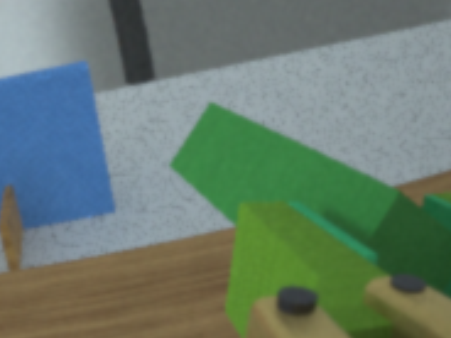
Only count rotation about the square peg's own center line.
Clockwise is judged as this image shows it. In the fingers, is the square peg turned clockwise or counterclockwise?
Clockwise
